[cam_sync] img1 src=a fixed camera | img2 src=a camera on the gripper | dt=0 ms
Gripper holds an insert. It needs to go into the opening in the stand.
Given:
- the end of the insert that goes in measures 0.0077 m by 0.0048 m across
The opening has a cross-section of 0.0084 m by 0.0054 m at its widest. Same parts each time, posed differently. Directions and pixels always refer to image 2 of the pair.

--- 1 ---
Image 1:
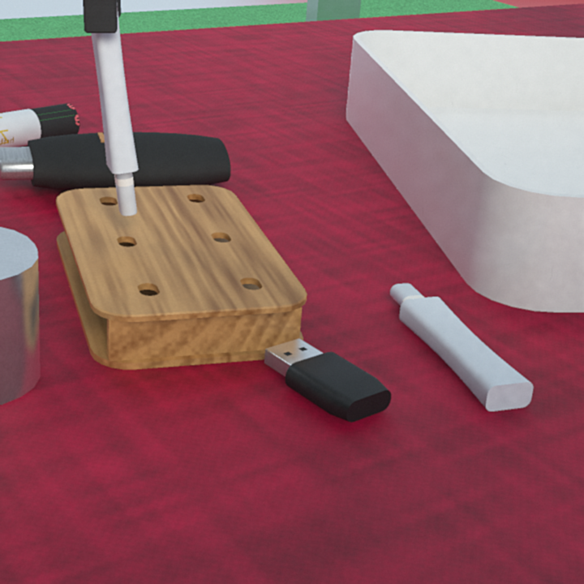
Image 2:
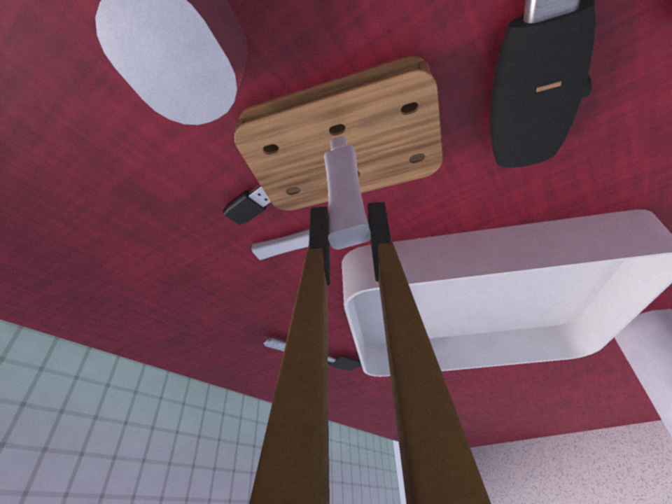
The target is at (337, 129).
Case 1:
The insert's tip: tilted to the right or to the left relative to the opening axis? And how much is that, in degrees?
1 degree left
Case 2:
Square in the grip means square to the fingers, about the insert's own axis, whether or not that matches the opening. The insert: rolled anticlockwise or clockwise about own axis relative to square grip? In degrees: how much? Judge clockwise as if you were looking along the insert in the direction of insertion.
13 degrees anticlockwise
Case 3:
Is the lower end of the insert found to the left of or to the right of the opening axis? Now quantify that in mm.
0 mm
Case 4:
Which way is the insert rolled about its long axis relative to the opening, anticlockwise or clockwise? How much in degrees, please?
1 degree anticlockwise
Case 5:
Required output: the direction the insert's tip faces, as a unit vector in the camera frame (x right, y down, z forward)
[-0.05, -0.67, 0.74]

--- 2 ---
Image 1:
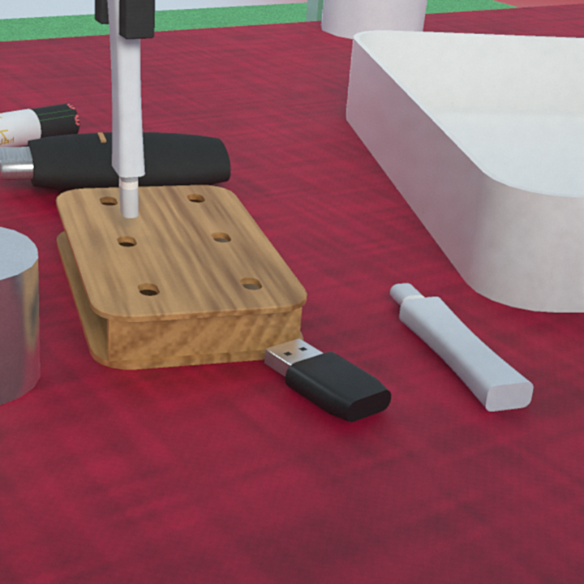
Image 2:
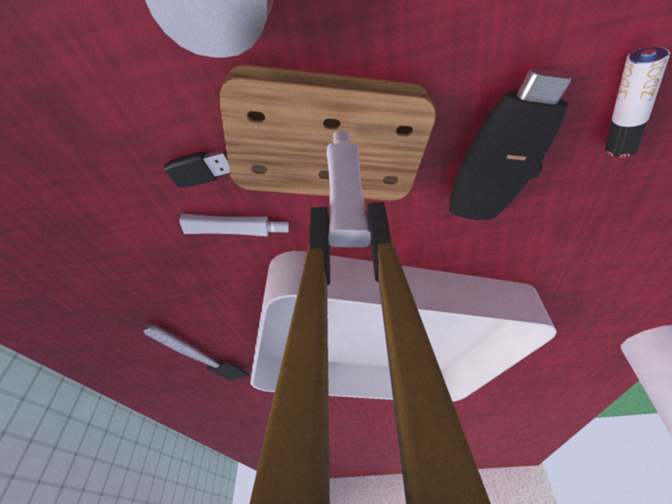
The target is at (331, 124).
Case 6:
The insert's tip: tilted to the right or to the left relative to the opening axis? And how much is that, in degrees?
0 degrees
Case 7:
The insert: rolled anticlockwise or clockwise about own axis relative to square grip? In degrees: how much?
8 degrees clockwise
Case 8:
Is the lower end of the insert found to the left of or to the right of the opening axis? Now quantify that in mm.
4 mm right
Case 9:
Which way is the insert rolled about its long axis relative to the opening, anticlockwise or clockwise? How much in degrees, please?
3 degrees anticlockwise
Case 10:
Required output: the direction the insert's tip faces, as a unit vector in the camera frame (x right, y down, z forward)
[-0.03, -0.71, 0.71]

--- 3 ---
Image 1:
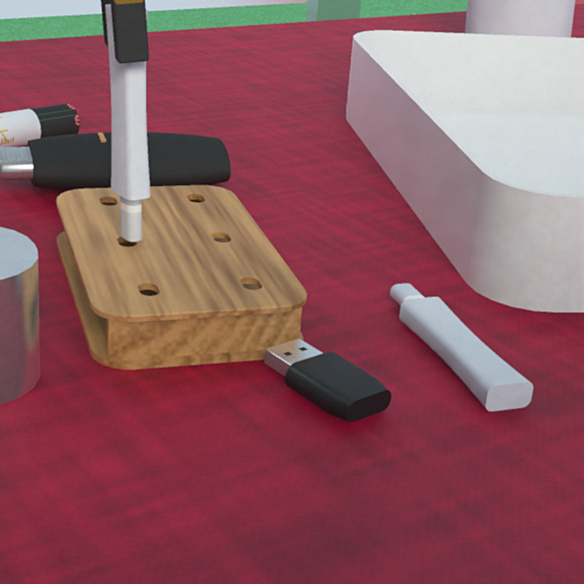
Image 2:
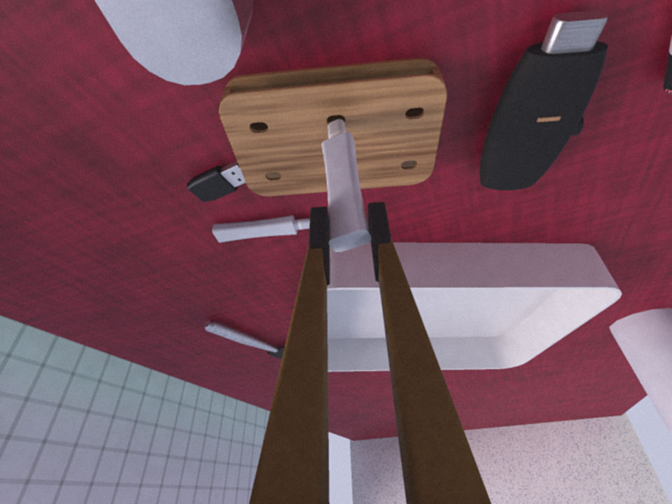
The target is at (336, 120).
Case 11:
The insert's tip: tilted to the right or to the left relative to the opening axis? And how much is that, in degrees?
2 degrees left
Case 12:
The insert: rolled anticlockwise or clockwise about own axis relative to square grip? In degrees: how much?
18 degrees anticlockwise
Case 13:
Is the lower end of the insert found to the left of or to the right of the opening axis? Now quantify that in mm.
0 mm
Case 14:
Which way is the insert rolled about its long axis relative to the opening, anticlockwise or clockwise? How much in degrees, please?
18 degrees anticlockwise
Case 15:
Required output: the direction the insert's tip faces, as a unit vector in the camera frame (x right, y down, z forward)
[-0.07, -0.77, 0.63]

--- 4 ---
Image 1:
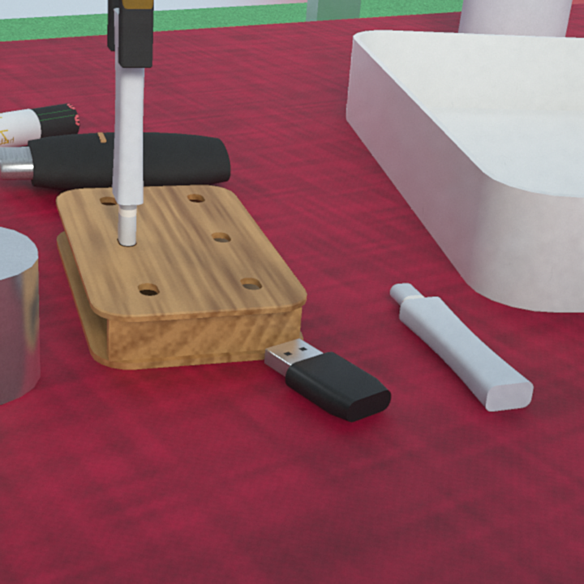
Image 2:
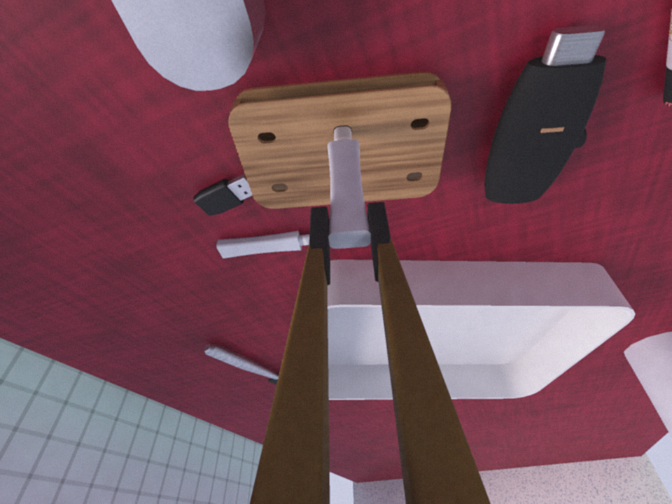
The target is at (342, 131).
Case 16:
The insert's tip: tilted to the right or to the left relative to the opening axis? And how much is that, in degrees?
0 degrees
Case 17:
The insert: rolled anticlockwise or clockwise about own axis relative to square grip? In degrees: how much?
0 degrees
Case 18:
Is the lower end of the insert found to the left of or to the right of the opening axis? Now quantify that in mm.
0 mm
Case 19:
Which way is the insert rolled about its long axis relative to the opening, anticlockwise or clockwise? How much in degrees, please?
0 degrees
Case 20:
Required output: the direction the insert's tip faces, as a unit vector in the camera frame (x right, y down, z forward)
[-0.02, -0.74, 0.68]

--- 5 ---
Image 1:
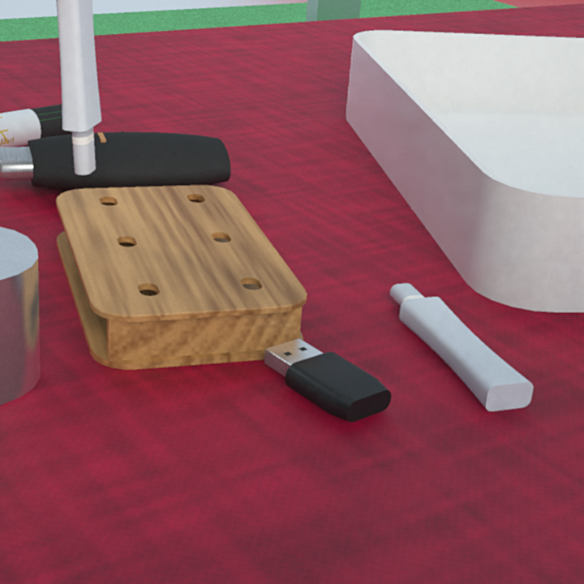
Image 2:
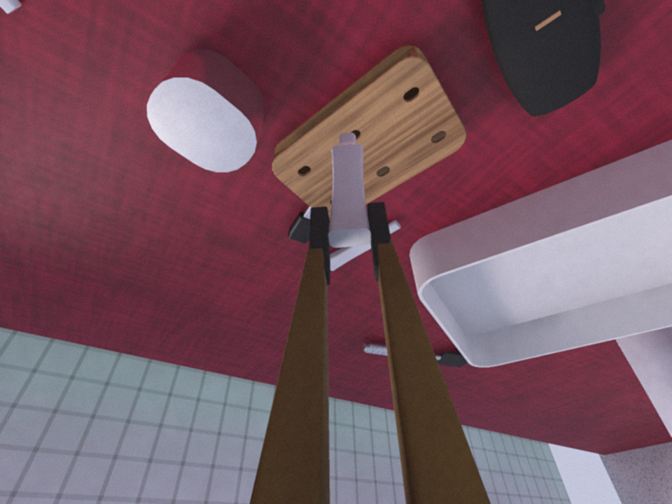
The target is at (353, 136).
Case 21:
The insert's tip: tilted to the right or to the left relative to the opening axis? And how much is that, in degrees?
1 degree right
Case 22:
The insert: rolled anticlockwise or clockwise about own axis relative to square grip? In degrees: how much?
2 degrees anticlockwise
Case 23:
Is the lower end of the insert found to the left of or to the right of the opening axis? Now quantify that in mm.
3 mm left
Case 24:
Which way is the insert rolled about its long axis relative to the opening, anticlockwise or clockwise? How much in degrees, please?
32 degrees clockwise
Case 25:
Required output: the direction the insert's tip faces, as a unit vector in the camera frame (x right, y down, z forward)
[0.01, -0.70, 0.72]
